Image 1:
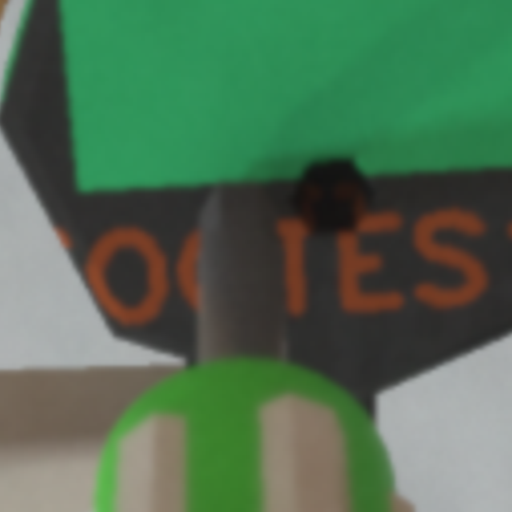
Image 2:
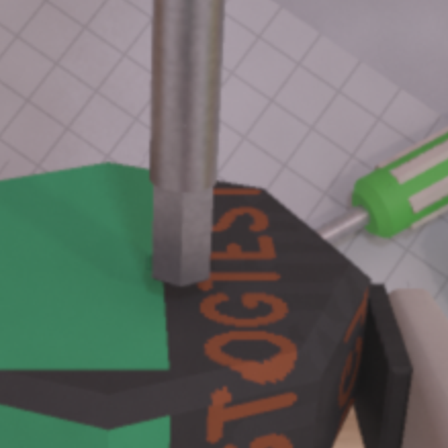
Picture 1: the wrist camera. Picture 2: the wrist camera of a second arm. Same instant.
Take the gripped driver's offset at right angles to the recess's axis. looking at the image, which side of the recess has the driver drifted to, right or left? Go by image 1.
left
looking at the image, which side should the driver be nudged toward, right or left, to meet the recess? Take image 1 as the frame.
right
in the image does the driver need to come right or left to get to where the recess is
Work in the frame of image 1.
right
